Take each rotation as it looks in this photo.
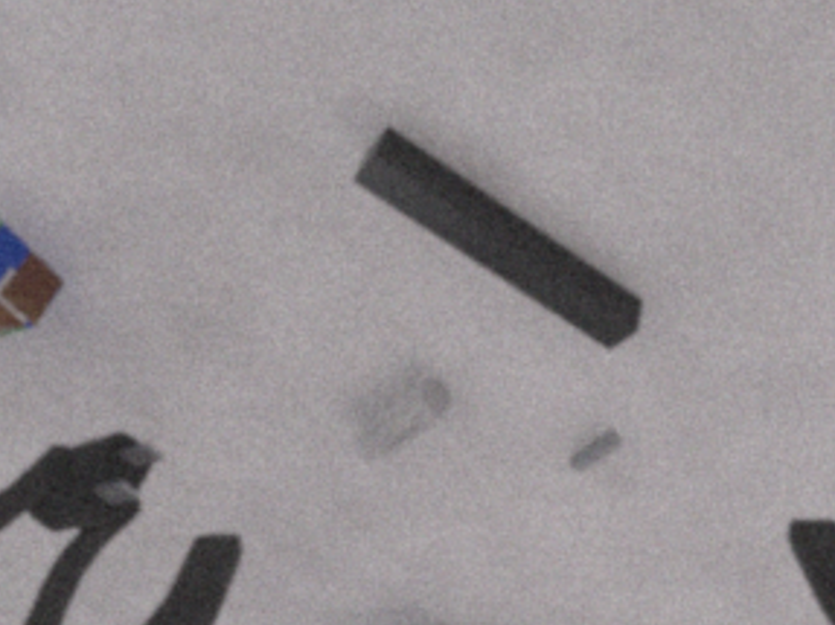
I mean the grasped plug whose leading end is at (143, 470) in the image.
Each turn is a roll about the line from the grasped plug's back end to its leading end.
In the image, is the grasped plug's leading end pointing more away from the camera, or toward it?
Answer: Toward
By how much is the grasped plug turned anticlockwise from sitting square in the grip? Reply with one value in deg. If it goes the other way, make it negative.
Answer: -5
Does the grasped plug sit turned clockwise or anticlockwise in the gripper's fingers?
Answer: Clockwise
